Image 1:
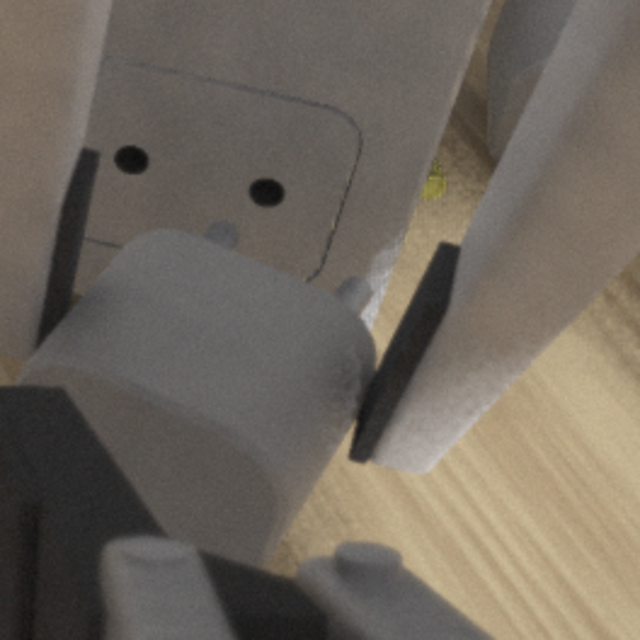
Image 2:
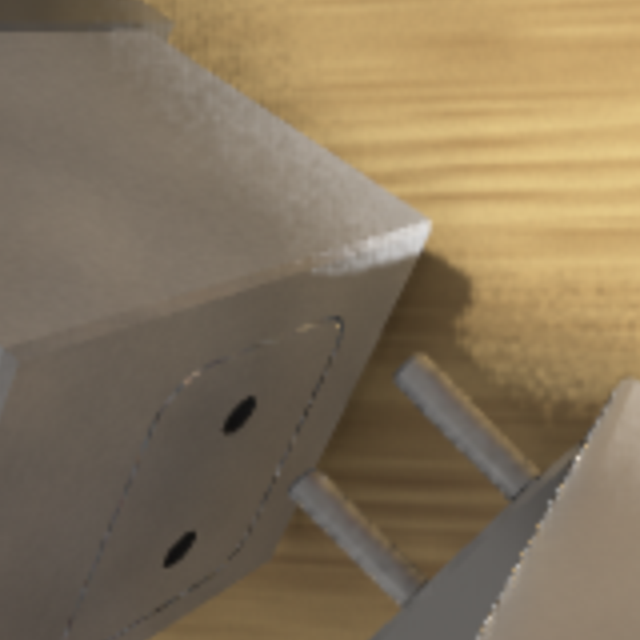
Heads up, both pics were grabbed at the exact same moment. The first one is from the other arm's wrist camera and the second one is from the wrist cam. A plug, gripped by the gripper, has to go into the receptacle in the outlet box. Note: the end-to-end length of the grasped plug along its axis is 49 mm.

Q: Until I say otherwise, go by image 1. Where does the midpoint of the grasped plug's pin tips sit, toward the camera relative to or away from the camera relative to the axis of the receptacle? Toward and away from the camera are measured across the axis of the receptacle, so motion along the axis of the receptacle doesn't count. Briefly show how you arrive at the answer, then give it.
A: Image 1: tip at [290, 259], receptacle at [198, 176]
Image 2: tip at [351, 422], receptacle at [209, 484]
Let g be the gap along the axis, d the offset away from image 1's camera, and s the offset to the right in image 1
s ≈ 14.7 mm
In image 1 it looks 7.5 mm out along the axis: 0.57 g + 0.82 d - 0.04 s = 7.5
In image 2 it looks 7.2 mm out along the axis: 0.94 g + 0.27 d - 0.21 s = 7.2
Solving: g = 10.1 mm, d = 2.8 mm
So: Away
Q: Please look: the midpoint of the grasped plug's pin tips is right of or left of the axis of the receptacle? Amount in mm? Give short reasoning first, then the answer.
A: Tip at [290, 259], receptacle at [198, 176]
Gap along the axis ≈ 10.1 mm
Pushed straight in, it lands at [300, 217]
Its miss has a component of 108.9 px right
Scale that way ≈ 7.39 px/mm
Offset = 108.9 / 7.39 = 14.7 mm
So: Right, 14.7 mm
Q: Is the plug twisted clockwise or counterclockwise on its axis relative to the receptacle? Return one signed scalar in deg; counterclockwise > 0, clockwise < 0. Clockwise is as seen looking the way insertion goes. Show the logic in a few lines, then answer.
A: Across its tip, its midline runs from [211, 225] to [372, 295]
Matched to the receptacle, that would run from [211, 227] to [373, 293]
So it's rolled about 1° clockwise
So: -1
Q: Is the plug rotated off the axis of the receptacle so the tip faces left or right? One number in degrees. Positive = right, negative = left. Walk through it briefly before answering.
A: Tip at [290, 259]
30 mm back along its center line: [200, 384]
If it were straight, that would be at [258, 403]
The difference has a component of 60.1 px left
At about 8.37 px/mm, that's 60.1 / 8.37 = 7.2 mm
Its tail end leans asin(7.2 / 30) = 14° that way, so its tip points right
So: 14
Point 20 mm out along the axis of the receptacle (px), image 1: [172, 260]
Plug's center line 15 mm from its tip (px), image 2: [452, 525]
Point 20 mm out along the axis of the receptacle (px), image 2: [361, 588]
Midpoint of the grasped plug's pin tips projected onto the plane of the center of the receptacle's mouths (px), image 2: [272, 369]
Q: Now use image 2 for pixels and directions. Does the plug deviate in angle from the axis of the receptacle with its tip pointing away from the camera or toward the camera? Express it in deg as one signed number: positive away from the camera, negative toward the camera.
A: -9
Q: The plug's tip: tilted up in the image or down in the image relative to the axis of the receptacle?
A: Up
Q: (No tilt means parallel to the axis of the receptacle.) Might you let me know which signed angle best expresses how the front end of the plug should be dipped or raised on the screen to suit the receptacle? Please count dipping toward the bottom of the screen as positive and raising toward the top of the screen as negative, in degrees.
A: +11°
